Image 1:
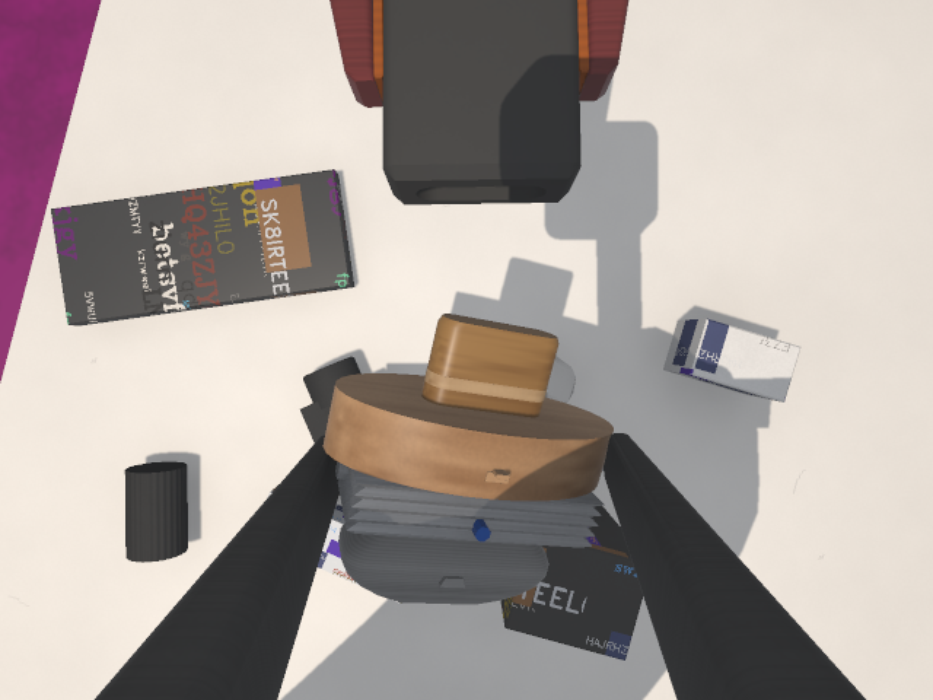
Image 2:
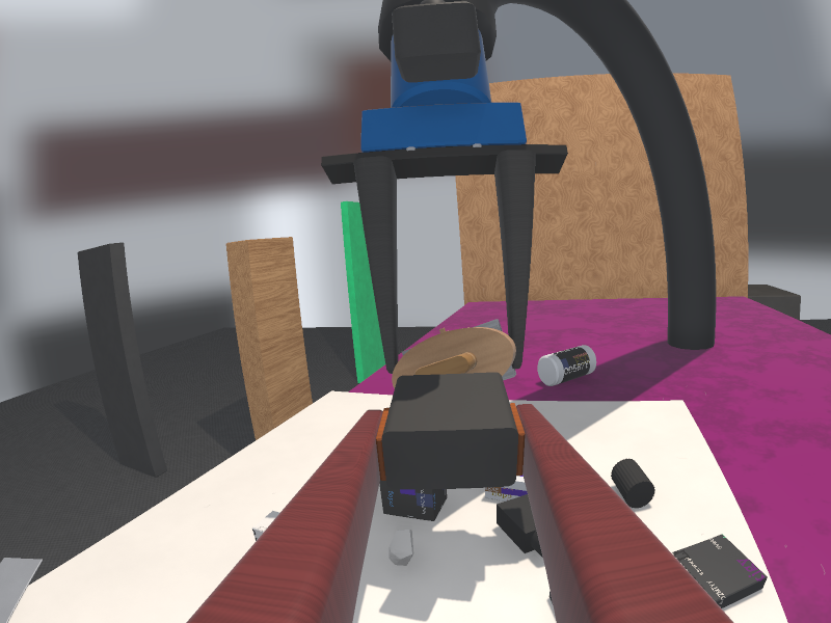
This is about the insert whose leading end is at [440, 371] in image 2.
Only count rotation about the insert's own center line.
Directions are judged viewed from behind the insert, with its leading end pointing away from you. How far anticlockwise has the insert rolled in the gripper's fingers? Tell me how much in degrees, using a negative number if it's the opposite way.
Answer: -16.8
